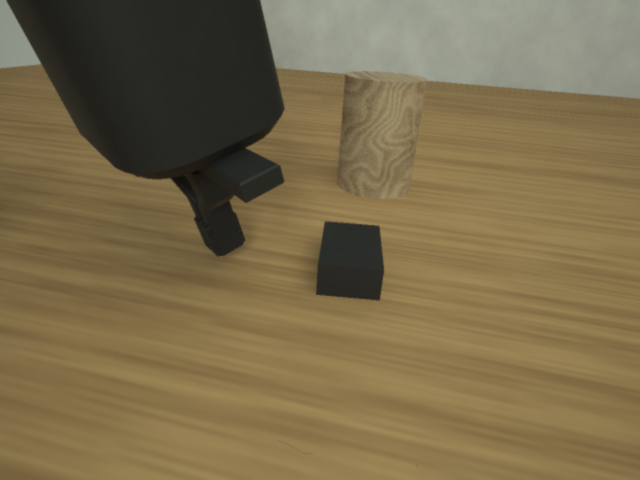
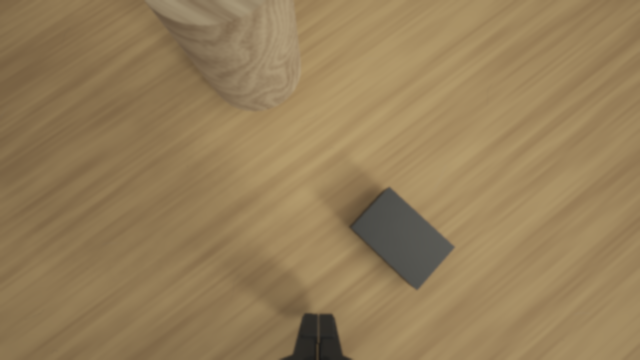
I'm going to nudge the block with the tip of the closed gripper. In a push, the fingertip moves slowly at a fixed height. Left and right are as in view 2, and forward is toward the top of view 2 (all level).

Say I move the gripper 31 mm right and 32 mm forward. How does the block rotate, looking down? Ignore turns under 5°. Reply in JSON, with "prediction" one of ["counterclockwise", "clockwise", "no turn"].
{"prediction": "no turn"}
